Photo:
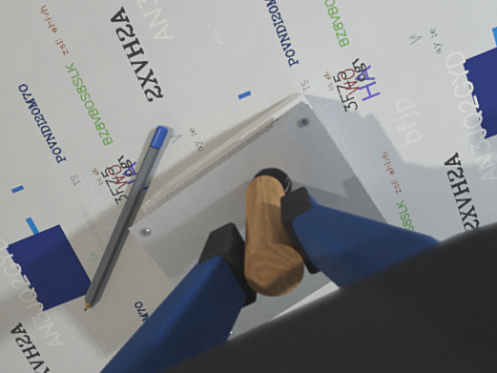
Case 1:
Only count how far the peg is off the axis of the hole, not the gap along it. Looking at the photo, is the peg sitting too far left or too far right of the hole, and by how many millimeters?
Too far left, 2.9 mm
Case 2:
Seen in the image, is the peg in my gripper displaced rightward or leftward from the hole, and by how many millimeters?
Leftward, 2.9 mm
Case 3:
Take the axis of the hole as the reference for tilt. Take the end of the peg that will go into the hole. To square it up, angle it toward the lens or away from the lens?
Away from the lens
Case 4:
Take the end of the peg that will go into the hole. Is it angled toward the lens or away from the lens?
Toward the lens
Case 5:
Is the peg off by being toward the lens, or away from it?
Away from the lens, 1.9 mm.
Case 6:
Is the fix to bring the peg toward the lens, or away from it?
Toward the lens, 1.9 mm.
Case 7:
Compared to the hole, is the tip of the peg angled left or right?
Left.
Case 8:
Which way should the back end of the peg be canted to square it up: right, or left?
It should be canted left.
